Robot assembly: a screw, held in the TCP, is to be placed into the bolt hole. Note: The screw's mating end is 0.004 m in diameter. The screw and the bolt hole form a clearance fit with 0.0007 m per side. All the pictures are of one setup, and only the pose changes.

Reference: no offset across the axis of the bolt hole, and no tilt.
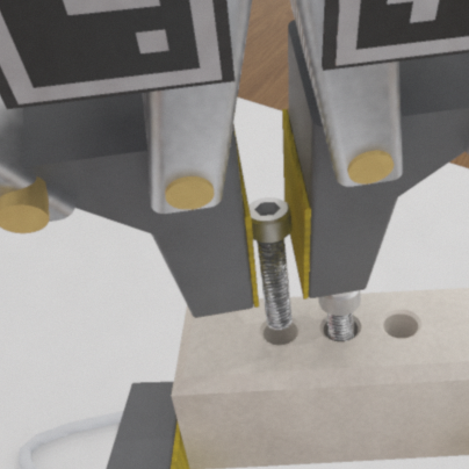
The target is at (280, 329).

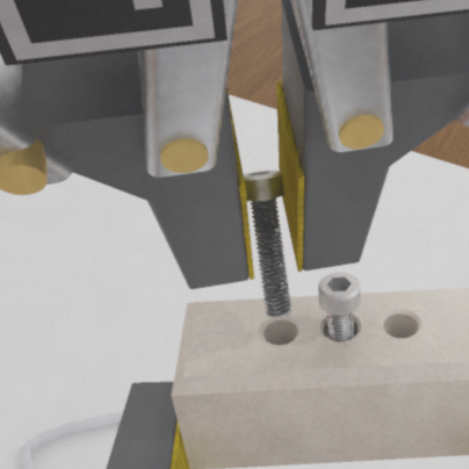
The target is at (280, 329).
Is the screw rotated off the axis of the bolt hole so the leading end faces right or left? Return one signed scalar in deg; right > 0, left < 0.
2
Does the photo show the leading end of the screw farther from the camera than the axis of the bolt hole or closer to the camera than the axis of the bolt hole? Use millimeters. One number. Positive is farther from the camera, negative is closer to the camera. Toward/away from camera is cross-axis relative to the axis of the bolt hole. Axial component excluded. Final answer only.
-1.6
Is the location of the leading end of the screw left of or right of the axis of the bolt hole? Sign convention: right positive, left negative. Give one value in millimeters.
0.1
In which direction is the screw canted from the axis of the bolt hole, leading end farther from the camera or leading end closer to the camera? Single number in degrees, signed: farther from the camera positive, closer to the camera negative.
-24
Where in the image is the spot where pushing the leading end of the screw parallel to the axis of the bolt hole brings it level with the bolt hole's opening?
(281, 337)
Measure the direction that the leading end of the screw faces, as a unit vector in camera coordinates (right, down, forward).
[0.12, 0.96, 0.24]
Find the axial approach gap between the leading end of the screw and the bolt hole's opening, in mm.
4.9 mm

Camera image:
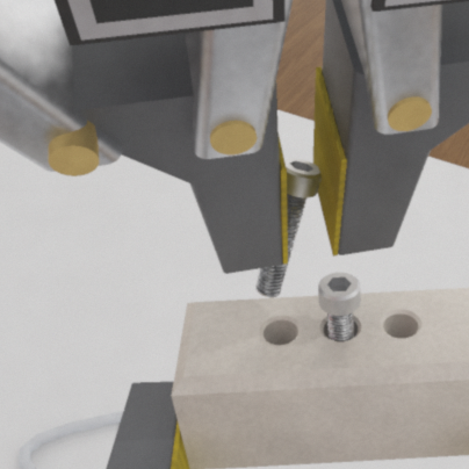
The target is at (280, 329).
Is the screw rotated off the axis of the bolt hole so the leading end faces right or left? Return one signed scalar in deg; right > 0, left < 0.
-19
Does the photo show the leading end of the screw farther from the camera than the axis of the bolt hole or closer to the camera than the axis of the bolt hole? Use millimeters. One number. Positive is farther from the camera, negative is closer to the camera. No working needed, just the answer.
3.2
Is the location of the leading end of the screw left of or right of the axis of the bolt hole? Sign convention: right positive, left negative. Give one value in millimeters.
-1.3
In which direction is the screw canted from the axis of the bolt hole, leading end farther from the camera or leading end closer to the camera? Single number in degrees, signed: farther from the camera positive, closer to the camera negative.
-9
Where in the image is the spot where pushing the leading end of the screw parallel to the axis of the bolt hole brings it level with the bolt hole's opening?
(270, 316)
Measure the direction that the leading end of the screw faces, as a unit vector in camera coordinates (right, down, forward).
[-0.27, 0.86, 0.44]
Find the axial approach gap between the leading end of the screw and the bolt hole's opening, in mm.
5.3 mm

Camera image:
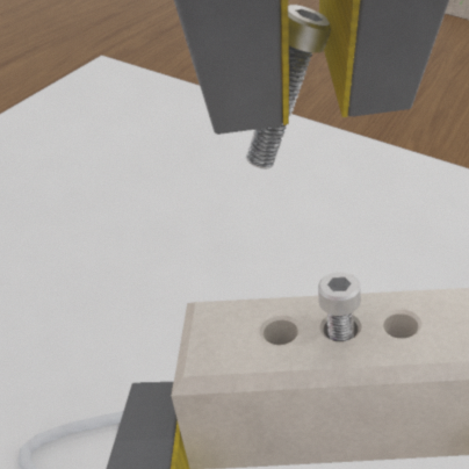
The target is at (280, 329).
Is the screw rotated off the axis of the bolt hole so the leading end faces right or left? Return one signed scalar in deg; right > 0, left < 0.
-22
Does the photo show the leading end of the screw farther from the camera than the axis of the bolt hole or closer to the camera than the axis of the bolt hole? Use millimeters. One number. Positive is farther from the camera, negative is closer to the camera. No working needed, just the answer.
4.8
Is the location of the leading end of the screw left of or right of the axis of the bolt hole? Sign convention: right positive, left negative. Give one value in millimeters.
-0.4
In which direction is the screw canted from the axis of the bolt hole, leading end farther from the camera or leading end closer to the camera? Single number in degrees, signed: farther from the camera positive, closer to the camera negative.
-1
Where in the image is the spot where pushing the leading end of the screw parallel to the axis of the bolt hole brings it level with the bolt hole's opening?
(275, 308)
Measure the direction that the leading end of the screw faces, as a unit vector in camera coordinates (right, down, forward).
[-0.34, 0.78, 0.52]
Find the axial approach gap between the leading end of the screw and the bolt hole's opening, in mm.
27.0 mm

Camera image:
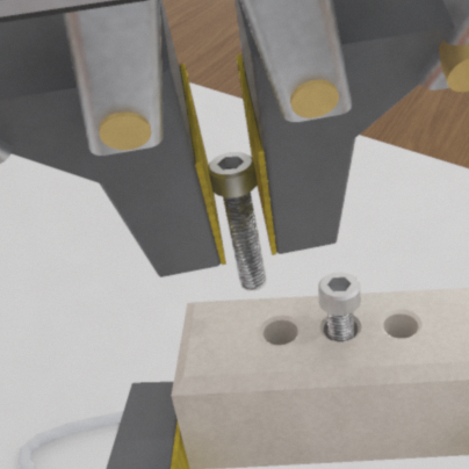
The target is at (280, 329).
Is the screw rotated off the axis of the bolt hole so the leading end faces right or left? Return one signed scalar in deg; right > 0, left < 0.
3
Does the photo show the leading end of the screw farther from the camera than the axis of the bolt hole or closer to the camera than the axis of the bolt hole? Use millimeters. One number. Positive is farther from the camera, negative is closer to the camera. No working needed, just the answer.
2.1
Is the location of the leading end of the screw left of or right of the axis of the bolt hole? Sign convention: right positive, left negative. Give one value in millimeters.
-3.1
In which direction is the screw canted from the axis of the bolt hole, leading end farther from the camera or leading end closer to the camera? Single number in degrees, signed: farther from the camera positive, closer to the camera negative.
0
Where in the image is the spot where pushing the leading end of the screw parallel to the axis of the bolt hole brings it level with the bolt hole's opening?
(258, 322)
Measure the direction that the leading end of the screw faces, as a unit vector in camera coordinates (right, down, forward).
[0.08, 0.78, 0.62]
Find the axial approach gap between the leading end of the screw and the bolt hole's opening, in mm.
8.2 mm

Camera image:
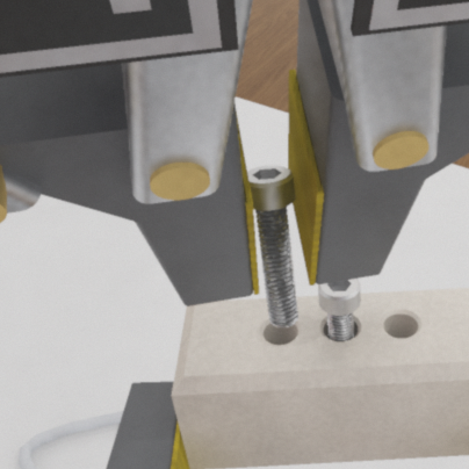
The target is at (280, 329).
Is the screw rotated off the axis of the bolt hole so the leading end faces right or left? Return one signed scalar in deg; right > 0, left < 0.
1
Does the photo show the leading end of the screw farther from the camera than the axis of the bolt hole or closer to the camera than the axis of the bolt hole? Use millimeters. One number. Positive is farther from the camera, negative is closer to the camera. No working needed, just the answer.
-9.8
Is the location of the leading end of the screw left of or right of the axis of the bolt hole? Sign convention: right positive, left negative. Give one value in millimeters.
0.7
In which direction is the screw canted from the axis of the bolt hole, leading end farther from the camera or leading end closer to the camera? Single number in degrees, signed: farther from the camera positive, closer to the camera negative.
-10
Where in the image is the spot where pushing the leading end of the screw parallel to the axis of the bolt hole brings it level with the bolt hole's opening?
(290, 378)
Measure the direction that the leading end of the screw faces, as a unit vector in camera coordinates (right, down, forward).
[0.07, 0.88, 0.47]
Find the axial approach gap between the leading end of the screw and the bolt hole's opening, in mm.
11.5 mm

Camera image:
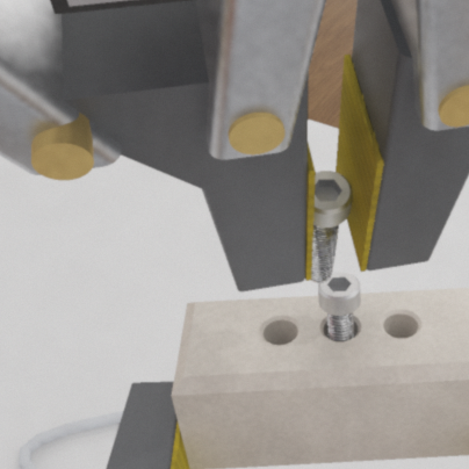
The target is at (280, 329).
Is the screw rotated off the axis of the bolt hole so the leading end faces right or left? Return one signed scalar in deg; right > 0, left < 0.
-3
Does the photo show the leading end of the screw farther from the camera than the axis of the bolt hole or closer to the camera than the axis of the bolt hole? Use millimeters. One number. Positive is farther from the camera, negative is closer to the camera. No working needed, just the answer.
-0.8
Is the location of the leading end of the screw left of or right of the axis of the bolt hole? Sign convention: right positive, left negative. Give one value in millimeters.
6.3
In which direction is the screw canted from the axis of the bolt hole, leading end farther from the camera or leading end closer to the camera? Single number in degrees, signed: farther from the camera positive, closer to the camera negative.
23
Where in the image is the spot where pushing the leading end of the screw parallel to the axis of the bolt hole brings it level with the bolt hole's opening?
(322, 329)
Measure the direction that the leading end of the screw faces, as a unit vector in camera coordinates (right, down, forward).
[-0.06, 0.49, 0.87]
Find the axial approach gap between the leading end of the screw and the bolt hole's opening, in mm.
11.6 mm

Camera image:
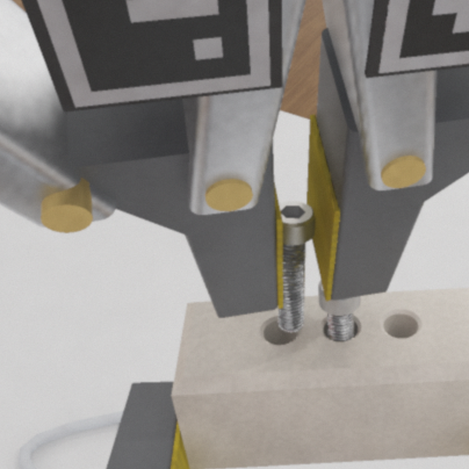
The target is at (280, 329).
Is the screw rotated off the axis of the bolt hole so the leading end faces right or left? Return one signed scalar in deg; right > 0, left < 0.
-5
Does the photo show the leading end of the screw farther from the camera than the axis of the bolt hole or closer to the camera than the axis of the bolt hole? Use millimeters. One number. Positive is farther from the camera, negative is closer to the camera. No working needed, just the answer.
0.7
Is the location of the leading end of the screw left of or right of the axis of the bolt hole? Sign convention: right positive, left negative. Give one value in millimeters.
1.7
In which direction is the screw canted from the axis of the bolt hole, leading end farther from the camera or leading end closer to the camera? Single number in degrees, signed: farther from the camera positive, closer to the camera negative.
-1
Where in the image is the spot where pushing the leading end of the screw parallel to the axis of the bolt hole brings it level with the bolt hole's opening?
(291, 325)
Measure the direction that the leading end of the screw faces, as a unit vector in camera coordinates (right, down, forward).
[-0.04, 0.80, 0.60]
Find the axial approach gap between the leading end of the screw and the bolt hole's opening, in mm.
0.3 mm
